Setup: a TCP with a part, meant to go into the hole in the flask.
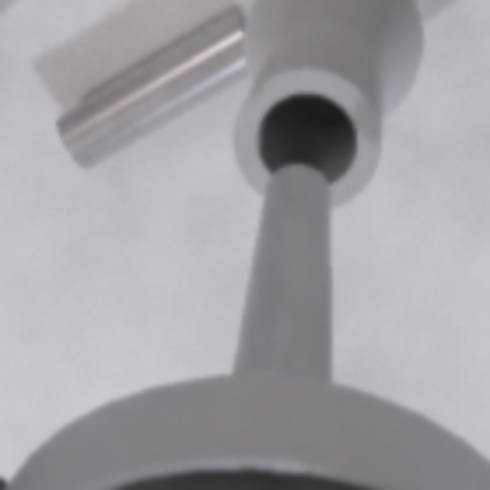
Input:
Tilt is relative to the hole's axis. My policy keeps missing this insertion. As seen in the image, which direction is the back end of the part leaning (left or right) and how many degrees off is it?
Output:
Right, 4 degrees
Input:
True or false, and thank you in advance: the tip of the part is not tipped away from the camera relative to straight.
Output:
True
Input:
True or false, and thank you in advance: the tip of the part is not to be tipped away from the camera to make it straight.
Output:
False
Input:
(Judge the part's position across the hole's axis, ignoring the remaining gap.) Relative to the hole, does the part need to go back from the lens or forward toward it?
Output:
Forward toward the lens, 4.0 mm.
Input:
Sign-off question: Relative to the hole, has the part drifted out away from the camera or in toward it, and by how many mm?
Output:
Out away from the camera, 4.0 mm
